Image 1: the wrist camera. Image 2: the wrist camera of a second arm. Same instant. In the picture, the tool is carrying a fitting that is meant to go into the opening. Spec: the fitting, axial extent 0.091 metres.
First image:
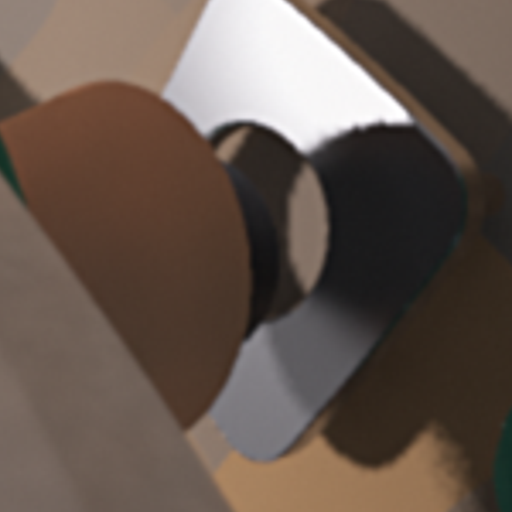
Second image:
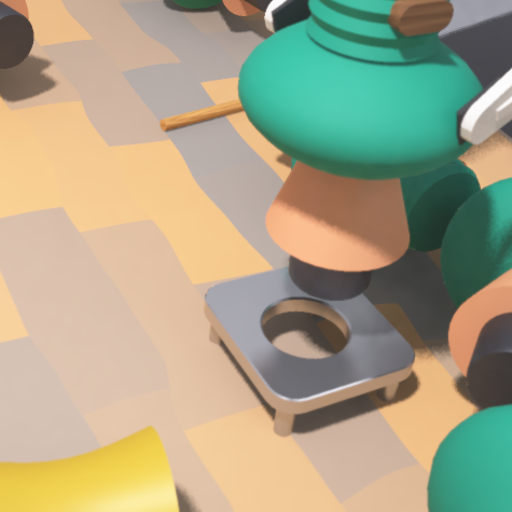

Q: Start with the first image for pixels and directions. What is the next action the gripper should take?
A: Shift the fitting 3 mm toward the top of the picture and 5 mm to the far side. Then push it straight in.
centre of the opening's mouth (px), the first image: (246, 222)
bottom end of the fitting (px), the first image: (205, 255)
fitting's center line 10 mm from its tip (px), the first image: (143, 262)
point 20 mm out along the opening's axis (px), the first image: (133, 235)
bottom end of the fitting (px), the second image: (328, 276)
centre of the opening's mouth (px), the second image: (306, 326)
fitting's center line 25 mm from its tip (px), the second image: (343, 195)
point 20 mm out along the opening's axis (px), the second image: (317, 266)
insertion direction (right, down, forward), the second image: [-0.11, 0.82, 0.56]
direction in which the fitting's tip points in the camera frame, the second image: [-0.10, 0.83, 0.55]
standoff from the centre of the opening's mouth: 14 mm
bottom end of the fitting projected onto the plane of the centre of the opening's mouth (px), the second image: (320, 317)
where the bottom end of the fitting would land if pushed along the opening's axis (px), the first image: (281, 244)
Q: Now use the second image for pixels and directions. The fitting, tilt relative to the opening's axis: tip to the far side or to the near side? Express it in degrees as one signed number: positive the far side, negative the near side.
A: -1
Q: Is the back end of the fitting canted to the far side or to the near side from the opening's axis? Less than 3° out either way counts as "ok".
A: ok
